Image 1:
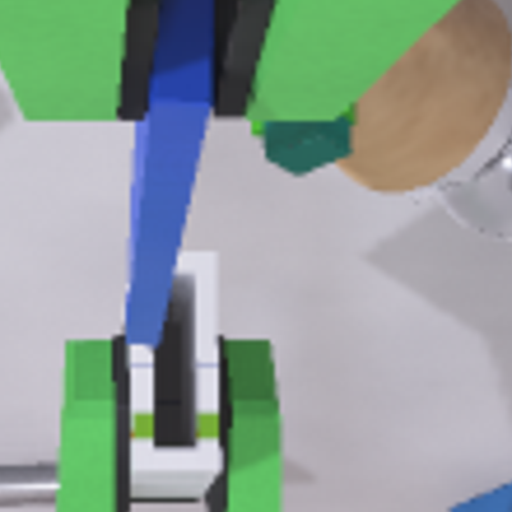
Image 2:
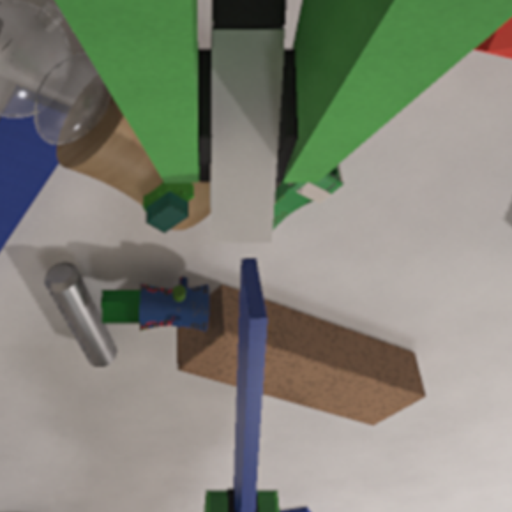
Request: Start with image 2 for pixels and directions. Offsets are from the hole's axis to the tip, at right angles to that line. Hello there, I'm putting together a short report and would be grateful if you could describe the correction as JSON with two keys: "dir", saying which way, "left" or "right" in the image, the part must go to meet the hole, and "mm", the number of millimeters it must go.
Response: {"dir": "left", "mm": 3.8}
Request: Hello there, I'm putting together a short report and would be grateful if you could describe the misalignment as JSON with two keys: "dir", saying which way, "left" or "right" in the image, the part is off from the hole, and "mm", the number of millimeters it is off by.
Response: {"dir": "right", "mm": 3.8}
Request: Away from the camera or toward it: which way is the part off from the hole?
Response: away
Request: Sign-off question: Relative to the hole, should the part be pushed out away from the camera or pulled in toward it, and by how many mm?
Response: In toward the camera, 7.7 mm
